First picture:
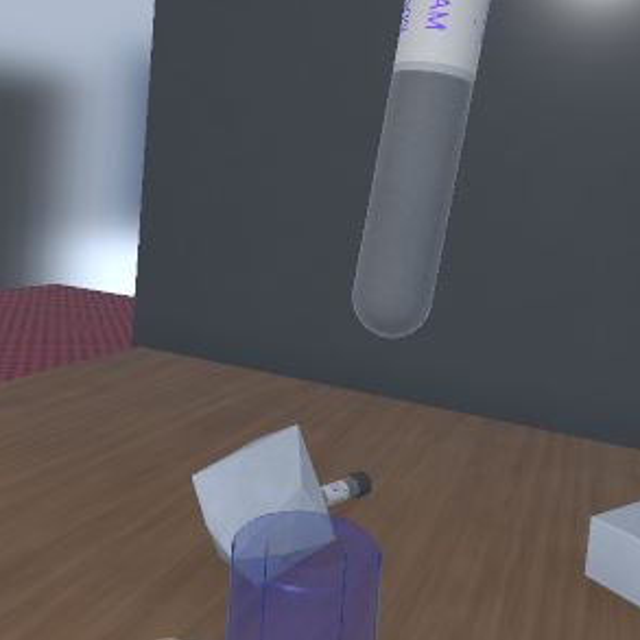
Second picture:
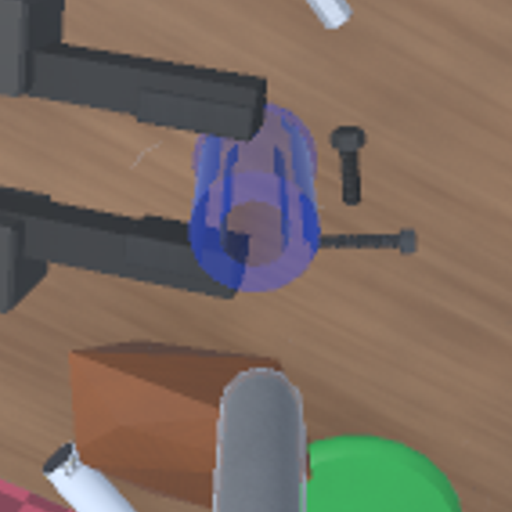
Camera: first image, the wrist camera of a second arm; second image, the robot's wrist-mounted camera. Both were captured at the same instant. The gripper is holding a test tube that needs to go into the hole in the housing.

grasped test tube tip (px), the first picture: [384, 335]
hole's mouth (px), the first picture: [306, 545]
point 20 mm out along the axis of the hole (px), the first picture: [314, 421]
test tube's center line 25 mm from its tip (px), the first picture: [413, 179]
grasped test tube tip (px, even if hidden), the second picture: [262, 385]
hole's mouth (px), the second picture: [254, 234]
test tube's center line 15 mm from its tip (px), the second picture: [260, 452]
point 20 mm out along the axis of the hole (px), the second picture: [254, 283]
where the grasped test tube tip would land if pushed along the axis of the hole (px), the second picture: [261, 286]
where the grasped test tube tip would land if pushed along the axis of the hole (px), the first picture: [370, 542]
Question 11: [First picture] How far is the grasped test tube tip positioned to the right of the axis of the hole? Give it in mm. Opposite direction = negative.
+10.1
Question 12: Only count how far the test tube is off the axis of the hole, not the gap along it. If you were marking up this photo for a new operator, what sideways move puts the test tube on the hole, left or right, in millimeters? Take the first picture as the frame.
Left, 10.1 mm
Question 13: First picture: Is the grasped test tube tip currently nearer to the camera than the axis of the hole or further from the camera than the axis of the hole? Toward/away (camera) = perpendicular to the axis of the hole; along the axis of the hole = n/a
further
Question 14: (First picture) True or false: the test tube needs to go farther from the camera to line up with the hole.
False
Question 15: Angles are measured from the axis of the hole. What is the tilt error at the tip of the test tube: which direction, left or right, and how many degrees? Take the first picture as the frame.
Left, 6.5°
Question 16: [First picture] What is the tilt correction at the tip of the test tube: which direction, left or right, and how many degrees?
Right, 6.5°
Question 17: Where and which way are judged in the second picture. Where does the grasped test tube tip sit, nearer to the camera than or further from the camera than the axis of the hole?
further
